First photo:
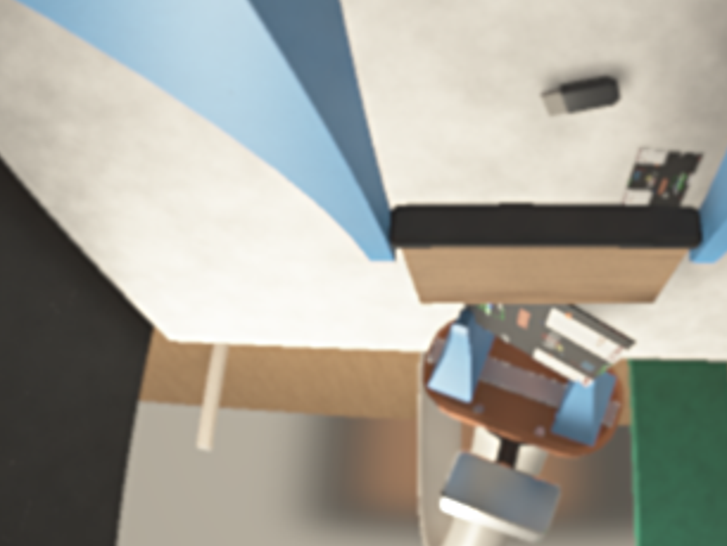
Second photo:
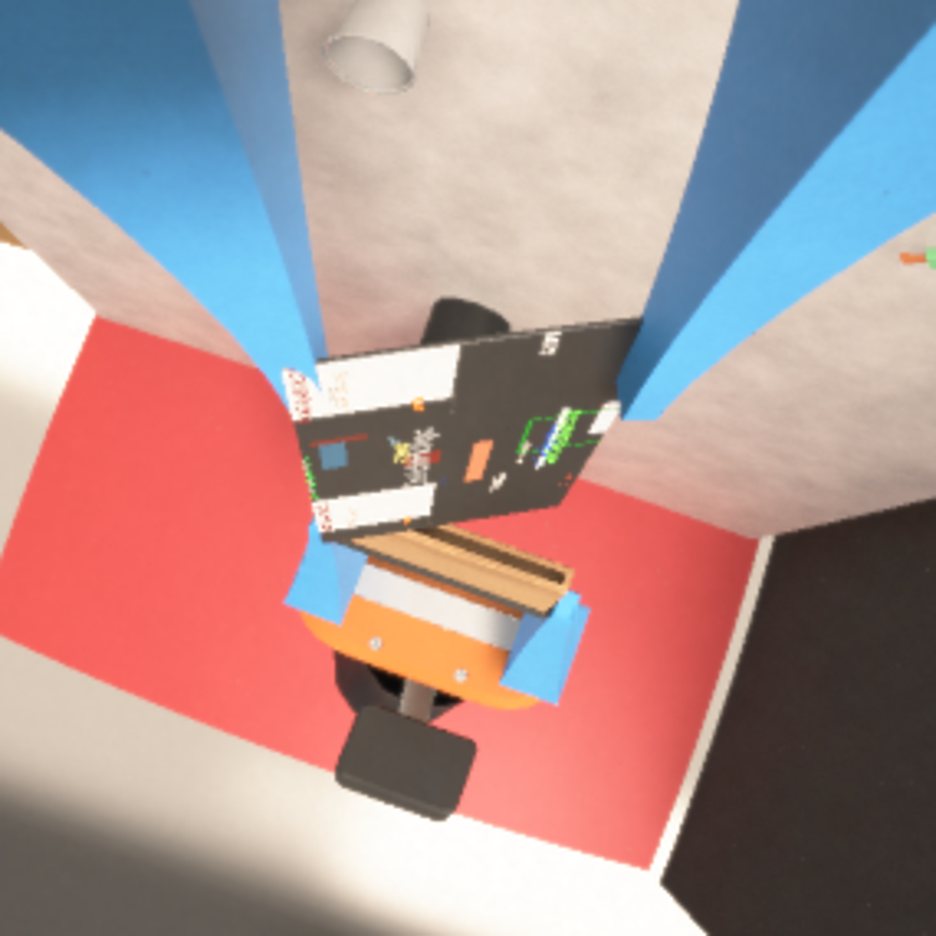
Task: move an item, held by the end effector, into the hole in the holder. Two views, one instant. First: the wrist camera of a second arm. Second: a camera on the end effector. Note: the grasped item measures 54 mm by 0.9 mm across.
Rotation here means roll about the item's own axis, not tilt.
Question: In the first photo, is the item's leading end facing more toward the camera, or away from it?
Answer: toward
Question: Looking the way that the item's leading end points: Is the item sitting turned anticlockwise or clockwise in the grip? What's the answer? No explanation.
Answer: anticlockwise
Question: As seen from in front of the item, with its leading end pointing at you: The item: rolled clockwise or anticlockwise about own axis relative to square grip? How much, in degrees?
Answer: clockwise, 10.0 degrees
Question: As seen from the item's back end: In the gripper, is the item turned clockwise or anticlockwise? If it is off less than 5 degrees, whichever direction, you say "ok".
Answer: anticlockwise
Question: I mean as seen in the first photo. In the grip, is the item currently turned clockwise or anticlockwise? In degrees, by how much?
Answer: clockwise, 10.0 degrees
